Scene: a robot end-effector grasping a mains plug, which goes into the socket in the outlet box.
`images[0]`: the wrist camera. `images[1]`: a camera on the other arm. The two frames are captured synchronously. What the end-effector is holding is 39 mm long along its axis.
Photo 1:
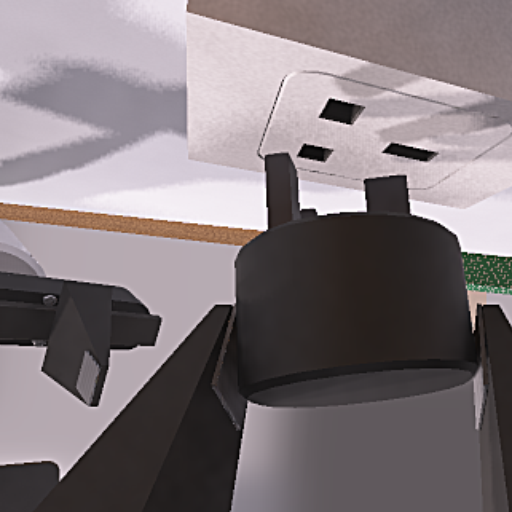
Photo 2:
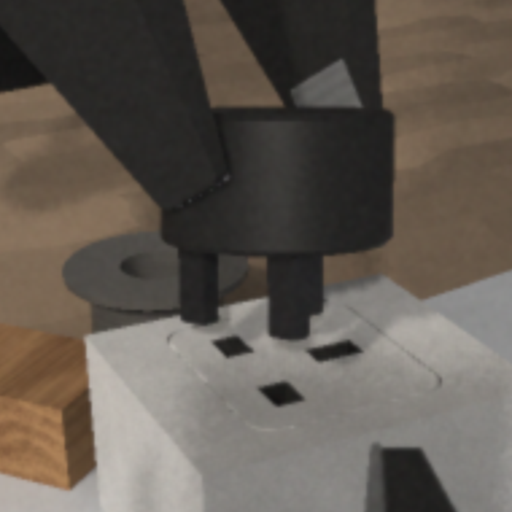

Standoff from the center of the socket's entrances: 0.009 m

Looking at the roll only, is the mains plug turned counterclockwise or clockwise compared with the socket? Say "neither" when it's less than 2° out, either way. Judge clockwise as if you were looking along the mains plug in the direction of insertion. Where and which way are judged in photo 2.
Counterclockwise

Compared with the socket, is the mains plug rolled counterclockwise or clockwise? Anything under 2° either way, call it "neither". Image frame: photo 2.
Counterclockwise
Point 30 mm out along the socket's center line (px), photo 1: (363, 297)
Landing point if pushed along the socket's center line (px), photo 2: (276, 364)
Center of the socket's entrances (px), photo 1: (374, 145)
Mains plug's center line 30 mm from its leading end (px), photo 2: (275, 160)

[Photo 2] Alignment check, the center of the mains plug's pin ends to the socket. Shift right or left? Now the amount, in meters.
Right, 0.004 m

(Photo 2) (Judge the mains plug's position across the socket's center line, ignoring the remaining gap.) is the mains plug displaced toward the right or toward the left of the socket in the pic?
toward the left
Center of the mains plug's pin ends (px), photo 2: (276, 322)
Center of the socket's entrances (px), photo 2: (300, 358)
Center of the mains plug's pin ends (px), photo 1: (346, 184)

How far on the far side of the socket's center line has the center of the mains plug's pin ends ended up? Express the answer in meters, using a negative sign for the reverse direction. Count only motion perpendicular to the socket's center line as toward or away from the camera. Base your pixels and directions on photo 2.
-0.002

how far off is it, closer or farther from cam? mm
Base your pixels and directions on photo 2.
closer, 2 mm
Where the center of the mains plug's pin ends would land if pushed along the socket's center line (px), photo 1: (350, 139)
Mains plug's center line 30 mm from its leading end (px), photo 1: (360, 338)
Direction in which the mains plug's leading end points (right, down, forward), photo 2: [0.01, 0.96, 0.27]
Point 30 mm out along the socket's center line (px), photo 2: (300, 212)

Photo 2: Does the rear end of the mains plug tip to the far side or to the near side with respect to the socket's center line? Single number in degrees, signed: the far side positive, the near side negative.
+14

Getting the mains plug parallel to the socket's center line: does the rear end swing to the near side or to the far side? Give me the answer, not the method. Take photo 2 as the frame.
Near side
